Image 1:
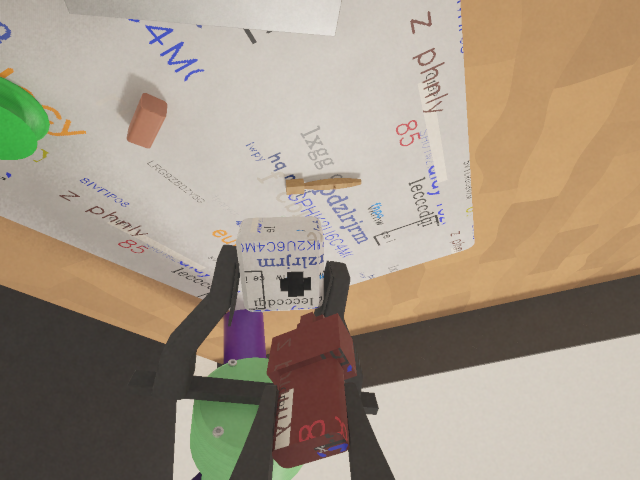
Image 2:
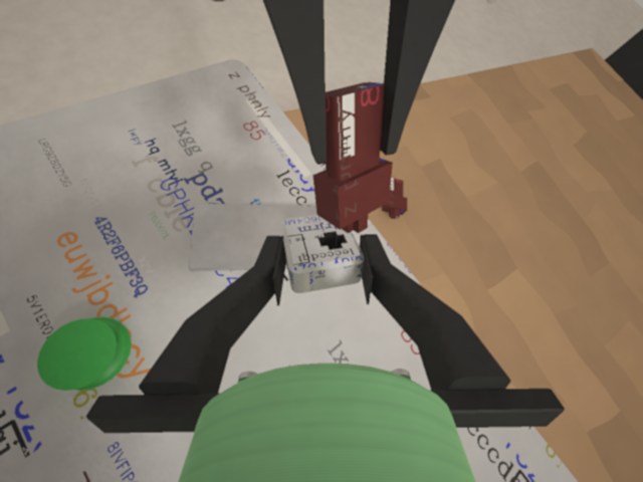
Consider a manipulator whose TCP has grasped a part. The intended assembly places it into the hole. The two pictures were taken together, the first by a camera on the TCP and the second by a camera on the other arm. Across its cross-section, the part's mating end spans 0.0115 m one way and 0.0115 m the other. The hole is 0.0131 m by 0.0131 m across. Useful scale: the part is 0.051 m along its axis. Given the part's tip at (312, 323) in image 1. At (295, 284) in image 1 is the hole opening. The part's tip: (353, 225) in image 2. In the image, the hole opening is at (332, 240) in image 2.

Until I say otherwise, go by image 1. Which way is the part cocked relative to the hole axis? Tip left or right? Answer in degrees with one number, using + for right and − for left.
4

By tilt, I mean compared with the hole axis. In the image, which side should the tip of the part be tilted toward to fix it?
Left

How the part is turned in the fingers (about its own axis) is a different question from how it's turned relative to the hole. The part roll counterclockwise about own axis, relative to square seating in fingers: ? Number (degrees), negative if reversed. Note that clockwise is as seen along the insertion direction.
25

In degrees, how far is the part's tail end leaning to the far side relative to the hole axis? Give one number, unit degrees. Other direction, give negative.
-3

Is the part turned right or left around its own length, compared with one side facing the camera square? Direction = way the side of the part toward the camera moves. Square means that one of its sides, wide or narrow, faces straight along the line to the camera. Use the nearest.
left
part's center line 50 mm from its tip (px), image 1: (310, 445)
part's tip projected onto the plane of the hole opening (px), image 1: (310, 300)
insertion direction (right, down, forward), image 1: [-0.09, -0.49, 0.87]
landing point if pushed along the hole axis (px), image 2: (350, 250)

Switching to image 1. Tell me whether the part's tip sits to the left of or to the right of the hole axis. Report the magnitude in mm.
right, 6.0 mm

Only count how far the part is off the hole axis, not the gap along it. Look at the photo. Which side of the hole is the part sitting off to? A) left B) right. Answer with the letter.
B

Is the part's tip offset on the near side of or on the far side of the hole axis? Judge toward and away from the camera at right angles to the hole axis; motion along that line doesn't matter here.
far side

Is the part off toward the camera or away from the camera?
away from the camera
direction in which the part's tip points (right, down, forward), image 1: [-0.01, -0.45, 0.89]
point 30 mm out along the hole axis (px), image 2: (335, 184)
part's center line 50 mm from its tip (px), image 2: (353, 94)

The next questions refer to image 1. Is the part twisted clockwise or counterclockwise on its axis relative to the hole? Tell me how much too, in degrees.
counterclockwise, 25°
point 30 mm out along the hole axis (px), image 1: (297, 336)

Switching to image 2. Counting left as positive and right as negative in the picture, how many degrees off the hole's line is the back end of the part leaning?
5°

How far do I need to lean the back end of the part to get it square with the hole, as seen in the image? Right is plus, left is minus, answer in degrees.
5°
